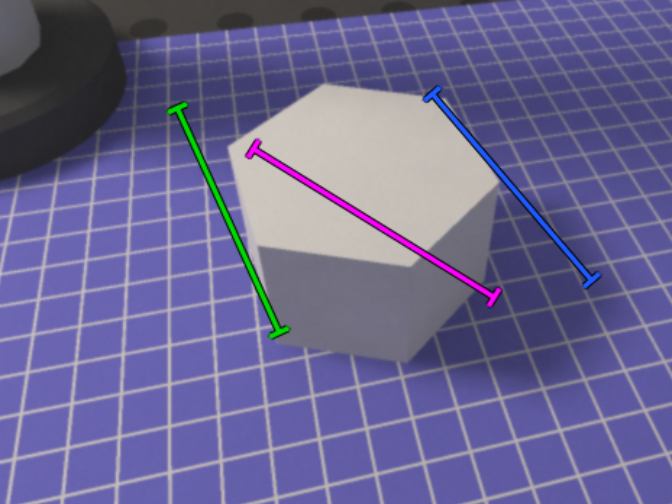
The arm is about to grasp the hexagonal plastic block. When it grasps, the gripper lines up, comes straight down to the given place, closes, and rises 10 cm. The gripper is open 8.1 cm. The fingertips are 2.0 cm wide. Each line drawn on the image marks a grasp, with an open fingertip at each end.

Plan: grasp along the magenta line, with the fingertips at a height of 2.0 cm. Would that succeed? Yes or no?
Yes
